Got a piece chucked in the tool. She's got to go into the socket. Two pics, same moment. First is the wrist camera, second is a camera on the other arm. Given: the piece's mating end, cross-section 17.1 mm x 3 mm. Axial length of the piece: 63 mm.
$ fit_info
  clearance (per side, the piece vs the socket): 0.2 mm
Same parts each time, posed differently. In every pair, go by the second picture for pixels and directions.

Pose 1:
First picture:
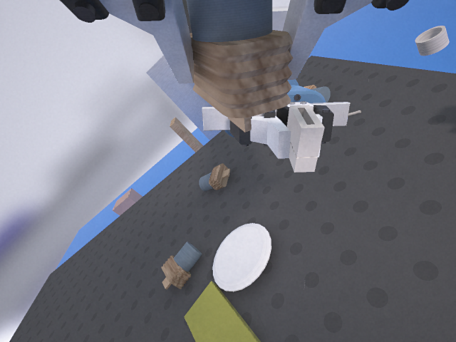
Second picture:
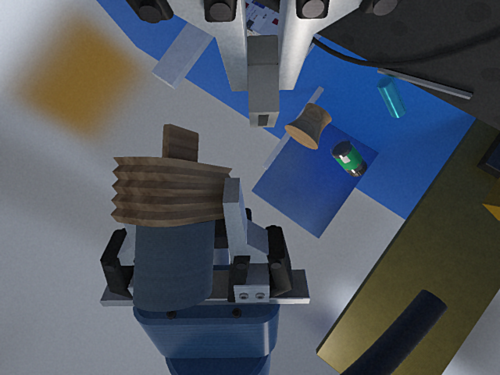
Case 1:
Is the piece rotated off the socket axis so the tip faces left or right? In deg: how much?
right, 4 degrees
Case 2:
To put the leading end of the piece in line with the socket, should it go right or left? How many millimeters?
right, 29.5 mm
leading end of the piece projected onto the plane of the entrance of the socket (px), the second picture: (182, 127)
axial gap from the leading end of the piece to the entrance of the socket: 0.6 mm

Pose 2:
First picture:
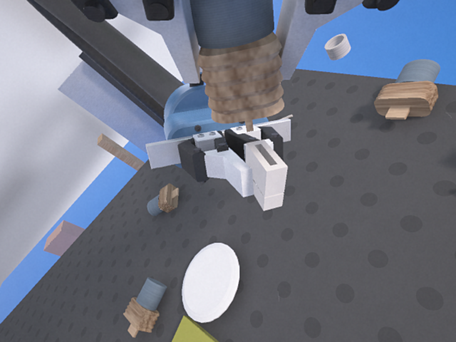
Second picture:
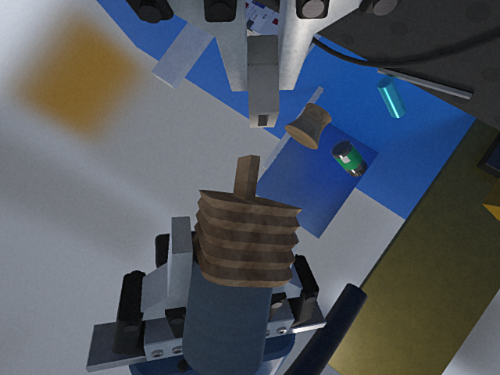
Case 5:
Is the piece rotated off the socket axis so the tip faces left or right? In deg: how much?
right, 9 degrees
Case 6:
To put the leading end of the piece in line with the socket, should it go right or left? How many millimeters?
right, 5.3 mm
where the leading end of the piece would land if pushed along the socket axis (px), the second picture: (247, 116)
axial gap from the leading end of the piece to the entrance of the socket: 13.3 mm
